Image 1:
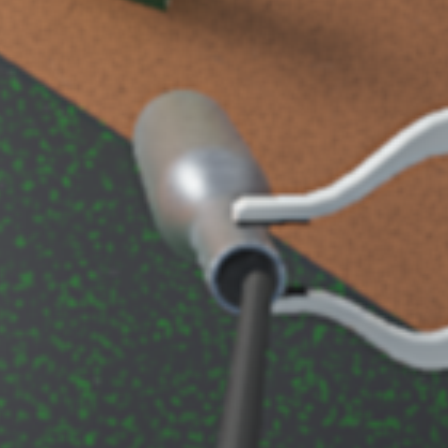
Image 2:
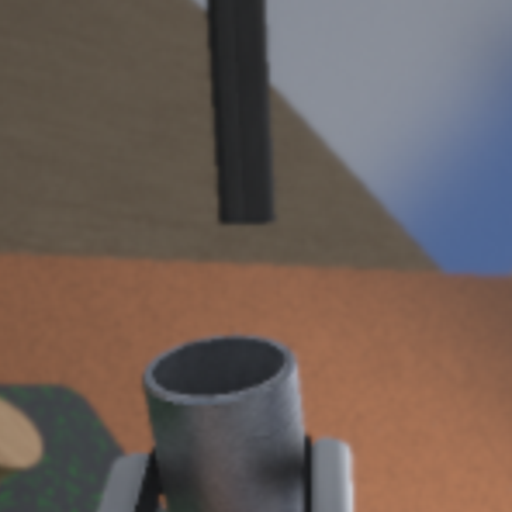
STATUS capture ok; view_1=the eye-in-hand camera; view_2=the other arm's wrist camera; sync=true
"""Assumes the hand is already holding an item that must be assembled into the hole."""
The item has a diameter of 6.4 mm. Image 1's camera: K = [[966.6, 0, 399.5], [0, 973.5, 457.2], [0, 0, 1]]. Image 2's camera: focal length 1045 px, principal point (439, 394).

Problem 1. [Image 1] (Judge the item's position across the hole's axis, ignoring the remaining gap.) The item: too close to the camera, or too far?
Too close
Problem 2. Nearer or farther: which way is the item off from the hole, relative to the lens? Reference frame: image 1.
Nearer
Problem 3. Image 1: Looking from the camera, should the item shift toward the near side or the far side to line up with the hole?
Far side
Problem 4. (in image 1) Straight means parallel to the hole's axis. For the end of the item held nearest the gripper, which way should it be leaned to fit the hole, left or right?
right
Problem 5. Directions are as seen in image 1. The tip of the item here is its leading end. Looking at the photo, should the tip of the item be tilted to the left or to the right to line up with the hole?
To the left.
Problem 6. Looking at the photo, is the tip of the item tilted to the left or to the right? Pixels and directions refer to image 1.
To the right.
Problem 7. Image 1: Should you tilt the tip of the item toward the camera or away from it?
toward
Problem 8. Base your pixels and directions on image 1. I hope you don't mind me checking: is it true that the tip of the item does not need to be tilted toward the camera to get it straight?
No
